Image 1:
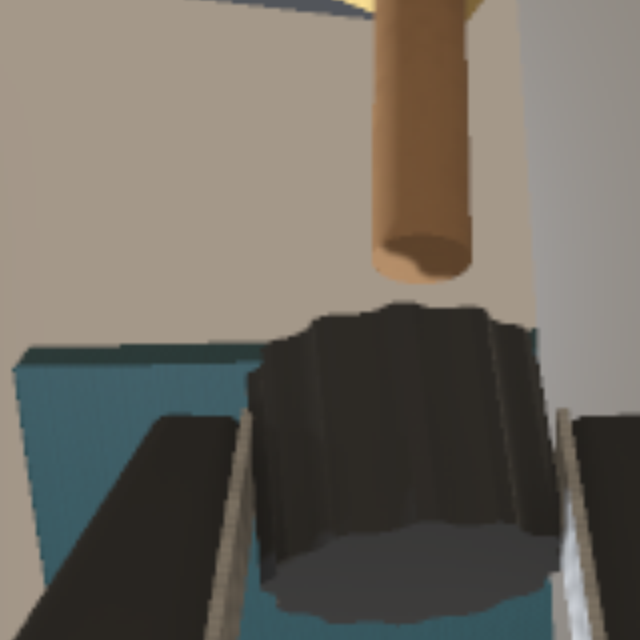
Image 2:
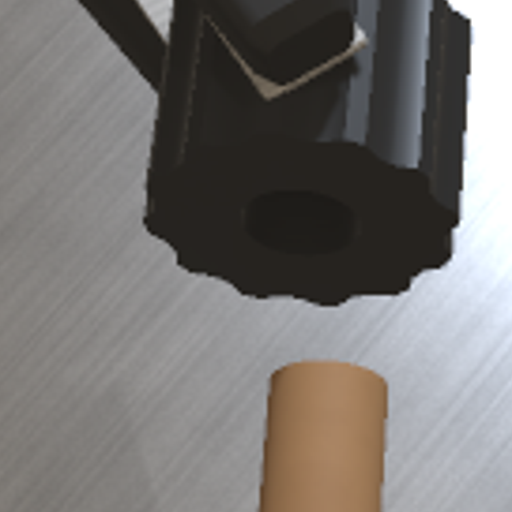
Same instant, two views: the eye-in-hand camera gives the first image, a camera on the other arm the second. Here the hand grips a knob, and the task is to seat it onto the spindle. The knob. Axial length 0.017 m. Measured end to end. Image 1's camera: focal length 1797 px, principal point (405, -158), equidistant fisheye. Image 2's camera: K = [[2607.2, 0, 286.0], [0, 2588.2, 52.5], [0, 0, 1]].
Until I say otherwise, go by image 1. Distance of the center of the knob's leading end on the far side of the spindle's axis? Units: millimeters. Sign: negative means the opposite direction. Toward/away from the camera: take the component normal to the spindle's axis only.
-2.6

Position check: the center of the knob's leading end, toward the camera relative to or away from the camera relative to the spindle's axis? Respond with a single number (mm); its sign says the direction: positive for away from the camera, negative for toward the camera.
-2.6

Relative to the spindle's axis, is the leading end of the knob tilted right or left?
Left

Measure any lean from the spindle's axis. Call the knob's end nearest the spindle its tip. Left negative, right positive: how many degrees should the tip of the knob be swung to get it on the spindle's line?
6°

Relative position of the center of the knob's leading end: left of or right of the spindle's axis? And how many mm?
Left, 2.3 mm

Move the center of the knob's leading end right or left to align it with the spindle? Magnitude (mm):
Right, 2.3 mm
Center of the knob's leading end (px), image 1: (392, 370)
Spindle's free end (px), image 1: (421, 259)
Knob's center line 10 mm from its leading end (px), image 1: (405, 487)
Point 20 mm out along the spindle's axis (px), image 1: (422, 481)
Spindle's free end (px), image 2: (328, 384)
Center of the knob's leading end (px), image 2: (300, 223)
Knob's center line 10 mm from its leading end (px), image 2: (312, 110)
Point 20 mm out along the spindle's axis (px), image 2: (346, 136)
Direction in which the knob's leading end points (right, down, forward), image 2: [-0.09, 0.80, -0.59]
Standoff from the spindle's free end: 11.6 mm
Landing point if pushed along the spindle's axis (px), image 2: (288, 370)
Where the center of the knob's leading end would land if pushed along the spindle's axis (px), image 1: (393, 244)
